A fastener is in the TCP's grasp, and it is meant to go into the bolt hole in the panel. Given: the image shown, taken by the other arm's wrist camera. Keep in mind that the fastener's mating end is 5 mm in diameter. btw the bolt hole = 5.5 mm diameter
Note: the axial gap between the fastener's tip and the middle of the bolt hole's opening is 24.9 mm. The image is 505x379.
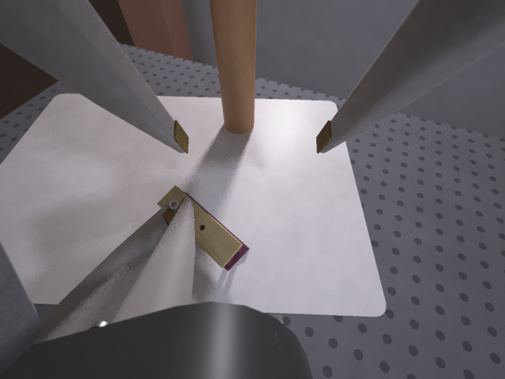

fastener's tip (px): [192, 218]
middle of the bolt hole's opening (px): [201, 227]
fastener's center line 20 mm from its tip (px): [182, 210]
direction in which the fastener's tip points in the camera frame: [0.16, 0.39, 0.91]
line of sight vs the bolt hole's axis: 25°
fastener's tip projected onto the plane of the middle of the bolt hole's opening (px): [203, 226]
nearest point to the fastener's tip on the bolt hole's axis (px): [191, 219]
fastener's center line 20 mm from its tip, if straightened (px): [182, 210]
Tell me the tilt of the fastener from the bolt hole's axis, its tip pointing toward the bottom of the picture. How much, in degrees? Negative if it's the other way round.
0
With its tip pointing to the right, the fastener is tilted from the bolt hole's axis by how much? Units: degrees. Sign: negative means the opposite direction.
0
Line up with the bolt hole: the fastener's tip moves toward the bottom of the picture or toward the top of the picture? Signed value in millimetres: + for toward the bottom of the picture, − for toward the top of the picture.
+1
